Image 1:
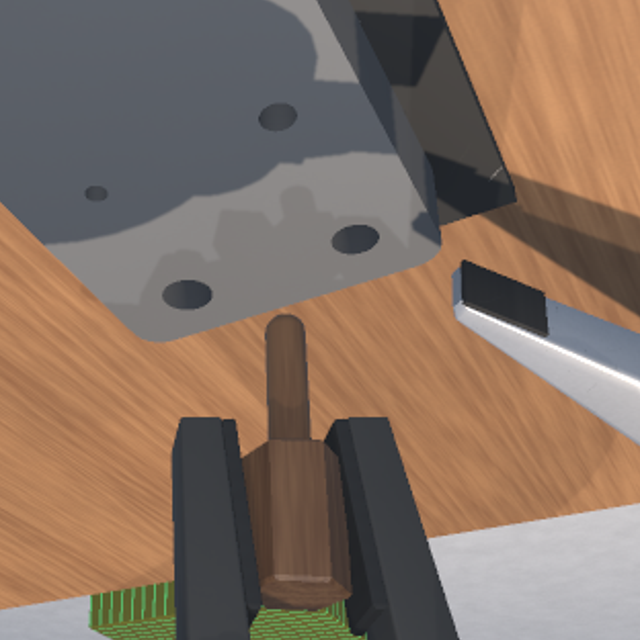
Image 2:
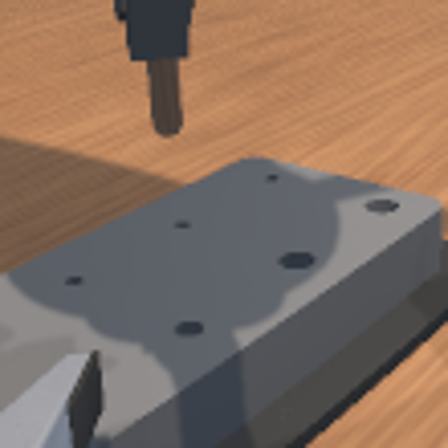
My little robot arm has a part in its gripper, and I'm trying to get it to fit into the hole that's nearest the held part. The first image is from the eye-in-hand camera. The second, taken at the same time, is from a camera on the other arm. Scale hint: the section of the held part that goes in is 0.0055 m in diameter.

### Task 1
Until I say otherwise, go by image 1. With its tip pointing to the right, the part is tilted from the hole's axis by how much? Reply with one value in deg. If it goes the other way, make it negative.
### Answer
0
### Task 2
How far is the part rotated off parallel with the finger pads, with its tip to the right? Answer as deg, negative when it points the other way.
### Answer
+5
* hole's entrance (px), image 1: (277, 117)
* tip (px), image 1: (284, 317)
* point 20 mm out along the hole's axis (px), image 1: (281, 214)
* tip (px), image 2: (168, 136)
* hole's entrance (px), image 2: (189, 328)
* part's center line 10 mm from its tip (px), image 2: (164, 81)
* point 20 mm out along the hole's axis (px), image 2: (178, 234)
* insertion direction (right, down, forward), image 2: [0.03, 0.93, 0.38]
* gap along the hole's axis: 39 mm
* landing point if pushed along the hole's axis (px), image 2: (188, 328)
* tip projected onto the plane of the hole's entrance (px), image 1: (277, 117)
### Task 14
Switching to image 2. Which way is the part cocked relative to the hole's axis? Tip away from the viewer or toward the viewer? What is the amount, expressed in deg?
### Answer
0°
